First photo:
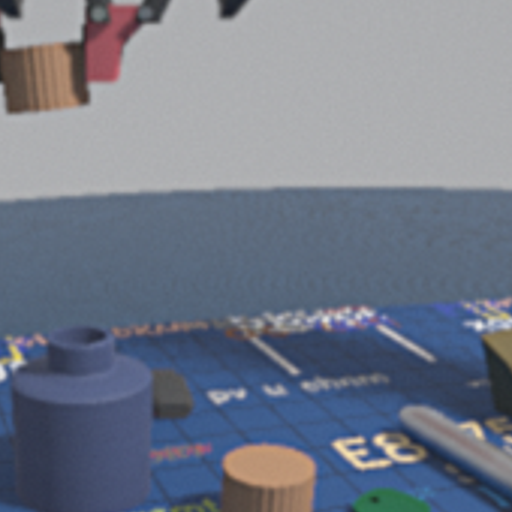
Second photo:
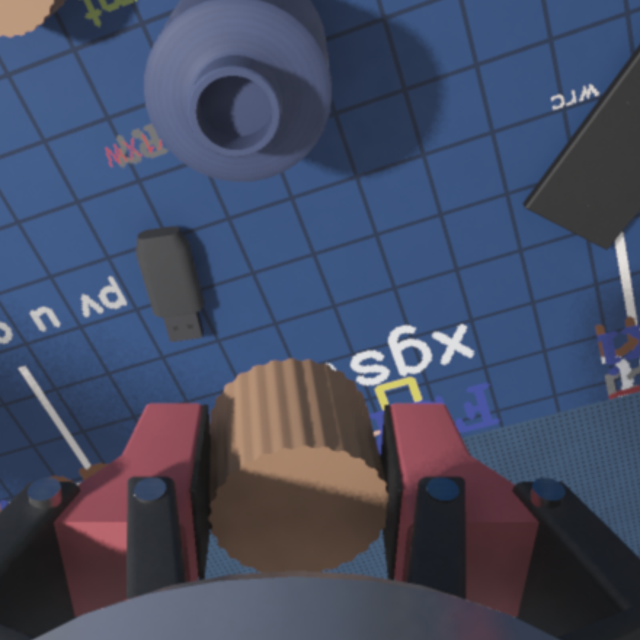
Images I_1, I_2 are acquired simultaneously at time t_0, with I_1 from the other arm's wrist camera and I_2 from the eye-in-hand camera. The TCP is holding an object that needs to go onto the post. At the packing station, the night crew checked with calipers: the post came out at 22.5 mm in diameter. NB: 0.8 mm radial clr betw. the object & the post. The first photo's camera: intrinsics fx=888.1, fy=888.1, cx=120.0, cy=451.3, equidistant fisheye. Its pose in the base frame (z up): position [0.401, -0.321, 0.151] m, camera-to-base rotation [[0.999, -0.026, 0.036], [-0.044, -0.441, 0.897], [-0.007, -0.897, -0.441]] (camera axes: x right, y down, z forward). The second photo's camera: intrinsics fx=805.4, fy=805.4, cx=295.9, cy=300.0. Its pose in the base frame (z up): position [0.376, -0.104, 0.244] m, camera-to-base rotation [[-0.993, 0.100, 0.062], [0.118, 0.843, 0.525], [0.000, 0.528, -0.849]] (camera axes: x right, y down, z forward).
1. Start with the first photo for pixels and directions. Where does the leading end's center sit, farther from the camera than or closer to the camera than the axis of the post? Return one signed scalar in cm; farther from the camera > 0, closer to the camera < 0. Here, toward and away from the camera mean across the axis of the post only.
3.6
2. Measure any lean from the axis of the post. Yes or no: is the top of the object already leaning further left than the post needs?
yes
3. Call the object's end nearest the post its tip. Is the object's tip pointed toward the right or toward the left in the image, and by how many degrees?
Toward the right, 5.0°
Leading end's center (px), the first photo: (48, 108)
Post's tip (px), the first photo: (79, 335)
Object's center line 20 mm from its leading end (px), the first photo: (42, 52)
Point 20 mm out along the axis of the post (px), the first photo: (78, 277)
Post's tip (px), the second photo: (234, 113)
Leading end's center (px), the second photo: (289, 423)
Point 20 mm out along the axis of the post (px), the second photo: (228, 144)
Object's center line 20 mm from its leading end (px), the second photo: (299, 502)
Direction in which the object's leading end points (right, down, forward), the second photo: [-0.09, -0.53, 0.84]
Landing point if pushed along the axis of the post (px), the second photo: (291, 241)
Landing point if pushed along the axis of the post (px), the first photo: (54, 305)
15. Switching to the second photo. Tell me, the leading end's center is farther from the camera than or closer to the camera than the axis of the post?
Farther
